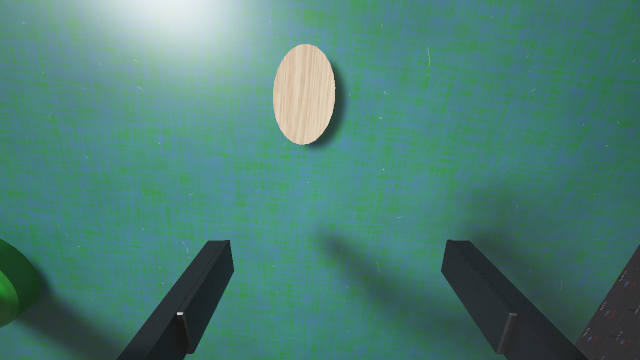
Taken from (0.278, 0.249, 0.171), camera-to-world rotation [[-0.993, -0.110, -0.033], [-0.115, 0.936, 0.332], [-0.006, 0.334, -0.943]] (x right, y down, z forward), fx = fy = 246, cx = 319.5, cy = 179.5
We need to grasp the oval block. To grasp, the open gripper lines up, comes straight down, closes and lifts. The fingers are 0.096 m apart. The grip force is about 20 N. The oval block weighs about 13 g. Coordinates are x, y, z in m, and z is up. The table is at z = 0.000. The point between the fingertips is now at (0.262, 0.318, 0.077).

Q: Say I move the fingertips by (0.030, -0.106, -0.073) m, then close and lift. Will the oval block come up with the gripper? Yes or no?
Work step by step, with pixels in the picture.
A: Open fingertips: (222, 23) and (386, 22)
Their height above the table: 0.004 m
Way in: clear.
Between the pads: nothing. They close 0.004 m to the side of it.
Answer: No
